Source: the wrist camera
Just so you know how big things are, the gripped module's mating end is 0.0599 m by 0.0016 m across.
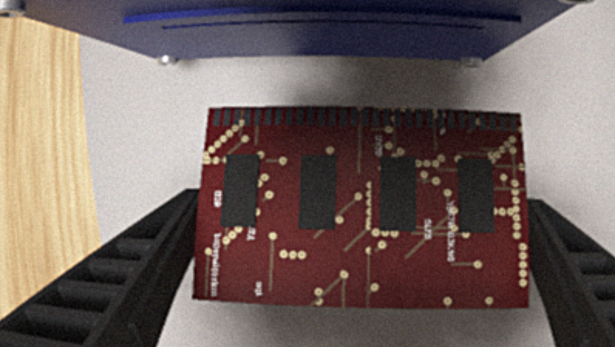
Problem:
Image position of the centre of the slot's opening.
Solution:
(317, 21)
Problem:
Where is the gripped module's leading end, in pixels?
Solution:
(364, 107)
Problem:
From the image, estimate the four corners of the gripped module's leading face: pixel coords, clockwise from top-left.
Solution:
(213, 106), (516, 112), (513, 115), (215, 109)
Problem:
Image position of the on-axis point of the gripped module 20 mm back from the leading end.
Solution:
(362, 212)
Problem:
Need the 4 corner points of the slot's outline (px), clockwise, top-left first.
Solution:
(161, 26), (483, 26), (480, 29), (165, 29)
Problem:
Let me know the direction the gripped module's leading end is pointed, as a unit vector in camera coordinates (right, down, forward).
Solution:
[0.03, -0.98, 0.19]
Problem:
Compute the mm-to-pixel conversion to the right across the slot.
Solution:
5.5
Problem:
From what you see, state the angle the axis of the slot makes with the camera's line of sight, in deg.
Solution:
76
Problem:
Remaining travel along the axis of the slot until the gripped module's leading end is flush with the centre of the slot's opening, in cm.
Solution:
1.6 cm
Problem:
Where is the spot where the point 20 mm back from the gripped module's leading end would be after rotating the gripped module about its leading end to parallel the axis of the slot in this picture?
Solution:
(361, 213)
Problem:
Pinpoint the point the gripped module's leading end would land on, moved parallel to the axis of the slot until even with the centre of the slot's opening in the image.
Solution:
(366, 26)
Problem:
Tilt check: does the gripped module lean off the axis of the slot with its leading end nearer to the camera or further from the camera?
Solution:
further
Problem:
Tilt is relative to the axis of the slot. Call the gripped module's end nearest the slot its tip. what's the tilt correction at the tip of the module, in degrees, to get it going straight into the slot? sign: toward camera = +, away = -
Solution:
+20°
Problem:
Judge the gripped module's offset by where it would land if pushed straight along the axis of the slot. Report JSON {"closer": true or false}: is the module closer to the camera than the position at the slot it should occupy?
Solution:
{"closer": false}
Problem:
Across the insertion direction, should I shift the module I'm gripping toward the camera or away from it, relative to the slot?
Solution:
I should shift it toward the camera.
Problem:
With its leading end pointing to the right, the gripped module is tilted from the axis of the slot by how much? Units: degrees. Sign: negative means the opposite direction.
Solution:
1
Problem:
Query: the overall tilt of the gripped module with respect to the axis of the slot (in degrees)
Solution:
20
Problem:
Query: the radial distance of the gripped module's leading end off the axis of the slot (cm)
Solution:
1.0
